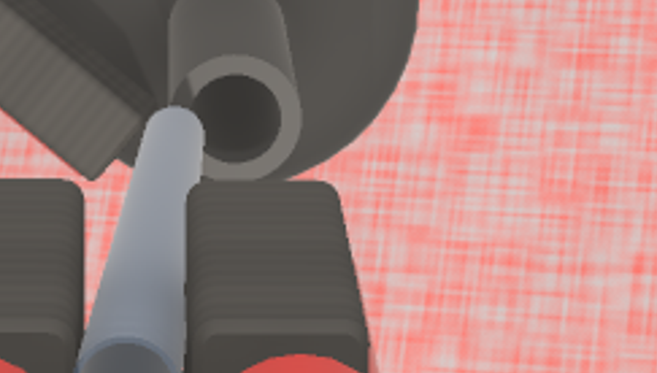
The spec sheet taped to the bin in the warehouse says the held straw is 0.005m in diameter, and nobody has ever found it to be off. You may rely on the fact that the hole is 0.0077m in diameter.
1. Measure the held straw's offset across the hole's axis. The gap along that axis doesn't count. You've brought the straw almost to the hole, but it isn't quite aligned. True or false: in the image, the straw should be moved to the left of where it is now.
False
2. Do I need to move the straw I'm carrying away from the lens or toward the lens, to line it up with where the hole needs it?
I need to move it toward the lens.
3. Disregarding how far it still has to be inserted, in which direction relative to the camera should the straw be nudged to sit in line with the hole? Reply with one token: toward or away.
toward
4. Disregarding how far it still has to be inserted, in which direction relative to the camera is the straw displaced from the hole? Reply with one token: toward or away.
away
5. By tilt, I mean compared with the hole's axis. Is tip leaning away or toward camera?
away
